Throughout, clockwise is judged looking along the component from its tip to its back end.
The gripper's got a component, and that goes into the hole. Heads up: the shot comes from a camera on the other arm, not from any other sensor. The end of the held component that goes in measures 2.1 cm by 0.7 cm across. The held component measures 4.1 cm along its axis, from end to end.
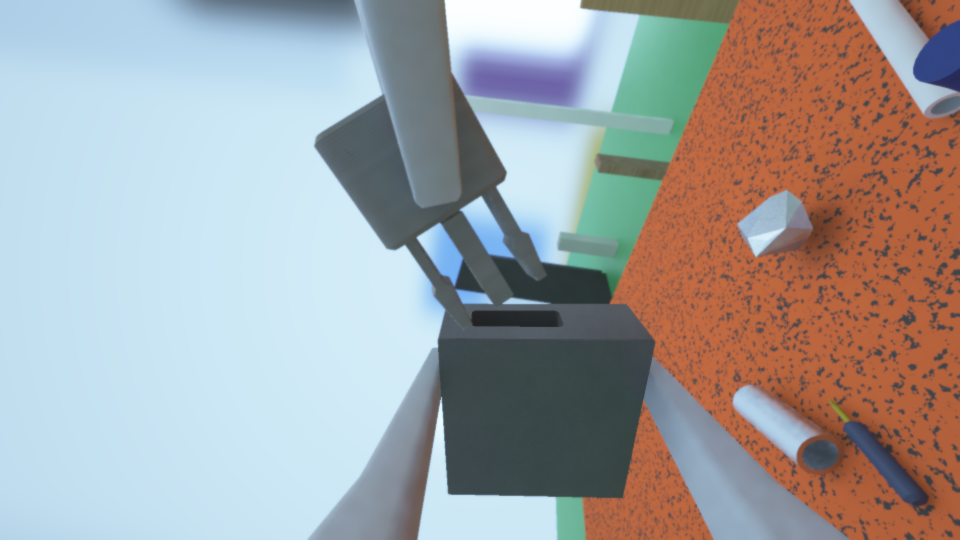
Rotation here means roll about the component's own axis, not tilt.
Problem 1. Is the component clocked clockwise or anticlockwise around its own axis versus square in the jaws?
clockwise
